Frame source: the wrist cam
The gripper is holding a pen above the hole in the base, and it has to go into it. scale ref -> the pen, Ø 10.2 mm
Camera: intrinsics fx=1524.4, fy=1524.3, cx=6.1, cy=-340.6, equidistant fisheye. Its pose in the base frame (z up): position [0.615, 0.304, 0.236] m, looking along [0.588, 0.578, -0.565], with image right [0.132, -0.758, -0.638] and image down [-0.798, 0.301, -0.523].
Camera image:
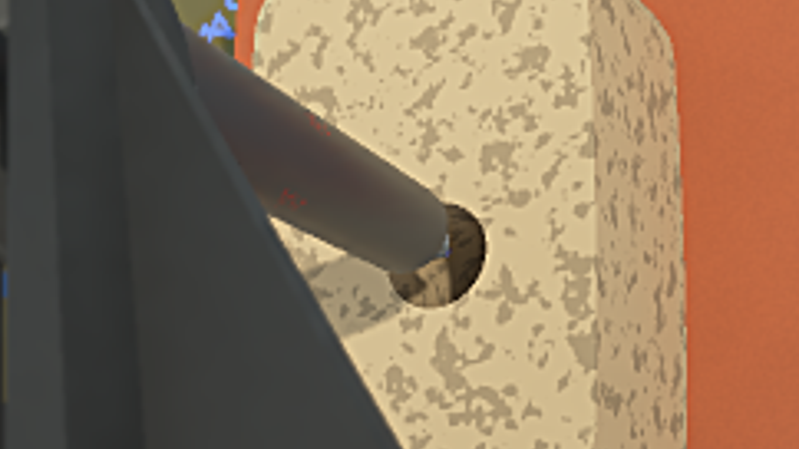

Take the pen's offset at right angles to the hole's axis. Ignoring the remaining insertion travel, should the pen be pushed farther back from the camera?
Yes.
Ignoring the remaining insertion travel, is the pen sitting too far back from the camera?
No.
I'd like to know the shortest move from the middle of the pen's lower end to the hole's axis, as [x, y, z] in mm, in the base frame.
[-0.2, 1.5, 0.0]
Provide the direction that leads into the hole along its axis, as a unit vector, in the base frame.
[0.00, 0.00, -1.00]
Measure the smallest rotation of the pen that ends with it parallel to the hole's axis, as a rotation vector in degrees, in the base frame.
[-9, 5, 0]
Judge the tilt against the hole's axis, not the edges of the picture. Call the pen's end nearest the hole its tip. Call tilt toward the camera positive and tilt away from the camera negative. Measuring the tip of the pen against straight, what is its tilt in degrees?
-10°
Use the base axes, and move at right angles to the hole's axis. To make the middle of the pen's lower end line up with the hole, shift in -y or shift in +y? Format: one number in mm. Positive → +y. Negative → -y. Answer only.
1
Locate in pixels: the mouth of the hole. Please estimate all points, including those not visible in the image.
(436, 255)
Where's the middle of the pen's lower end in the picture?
(446, 252)
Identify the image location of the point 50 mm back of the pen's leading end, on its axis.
(293, 166)
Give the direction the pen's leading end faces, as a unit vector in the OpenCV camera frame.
[0.52, 0.49, 0.70]
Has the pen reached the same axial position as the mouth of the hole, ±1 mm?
yes
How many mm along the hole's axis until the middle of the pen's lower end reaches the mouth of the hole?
0 mm
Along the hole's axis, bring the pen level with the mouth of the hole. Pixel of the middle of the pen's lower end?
(447, 252)
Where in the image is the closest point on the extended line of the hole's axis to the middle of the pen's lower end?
(435, 255)
